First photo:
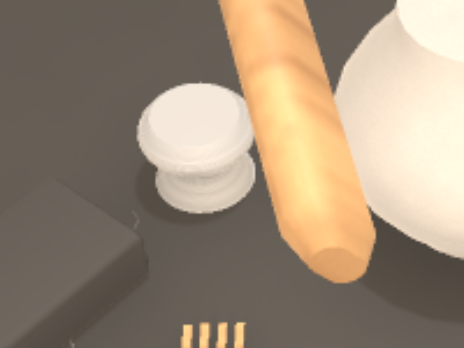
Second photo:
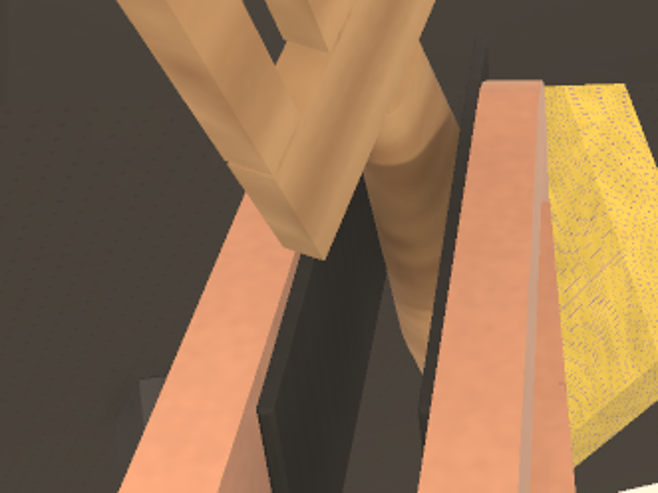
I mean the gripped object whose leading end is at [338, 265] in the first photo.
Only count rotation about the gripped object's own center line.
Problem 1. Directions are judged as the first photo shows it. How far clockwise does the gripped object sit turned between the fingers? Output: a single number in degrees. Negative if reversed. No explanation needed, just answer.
-17.7

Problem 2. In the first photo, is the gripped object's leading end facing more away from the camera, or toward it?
toward
